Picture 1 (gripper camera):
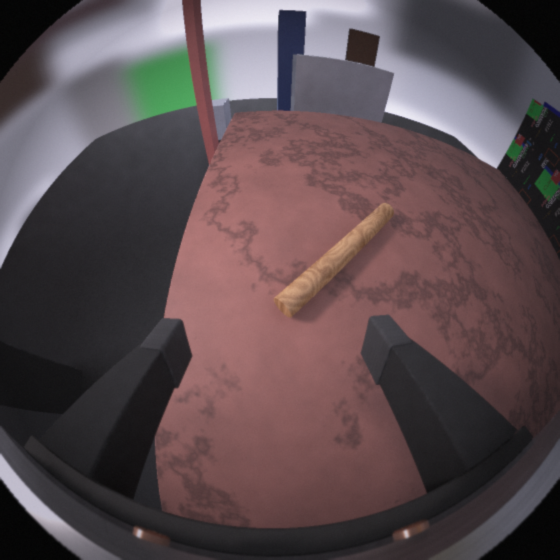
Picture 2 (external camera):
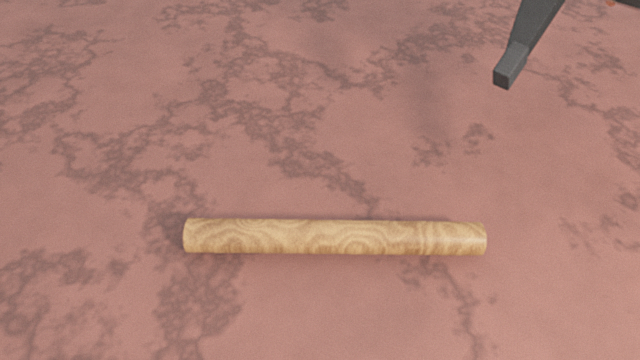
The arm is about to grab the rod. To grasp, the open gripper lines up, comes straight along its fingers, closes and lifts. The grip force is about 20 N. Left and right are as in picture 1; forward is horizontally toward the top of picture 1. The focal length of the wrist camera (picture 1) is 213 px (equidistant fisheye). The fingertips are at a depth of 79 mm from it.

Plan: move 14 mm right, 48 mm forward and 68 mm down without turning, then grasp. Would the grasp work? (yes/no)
no
